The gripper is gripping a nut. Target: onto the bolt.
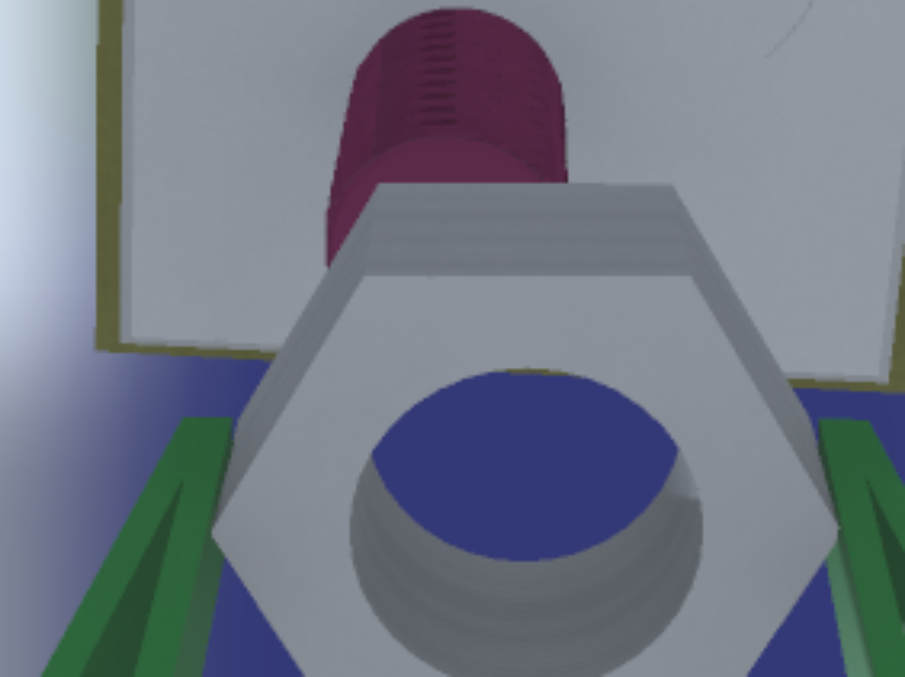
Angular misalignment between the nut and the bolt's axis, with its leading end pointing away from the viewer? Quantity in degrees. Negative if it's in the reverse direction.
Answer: 3
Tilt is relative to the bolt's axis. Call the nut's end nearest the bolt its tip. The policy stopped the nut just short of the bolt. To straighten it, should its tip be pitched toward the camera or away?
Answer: Its tip should be pitched toward the camera.
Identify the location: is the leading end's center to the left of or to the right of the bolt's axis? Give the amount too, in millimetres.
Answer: right, 5 mm
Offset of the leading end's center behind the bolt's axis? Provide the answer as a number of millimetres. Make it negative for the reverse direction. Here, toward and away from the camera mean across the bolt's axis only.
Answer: -3
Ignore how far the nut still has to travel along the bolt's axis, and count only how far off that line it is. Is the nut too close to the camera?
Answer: Yes.
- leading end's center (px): (524, 416)
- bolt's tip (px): (447, 254)
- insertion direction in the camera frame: [0.00, -0.31, 0.95]
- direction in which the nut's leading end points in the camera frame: [-0.01, -0.27, 0.96]
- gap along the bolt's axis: 28 mm
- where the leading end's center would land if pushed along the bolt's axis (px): (524, 214)
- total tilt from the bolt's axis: 3°
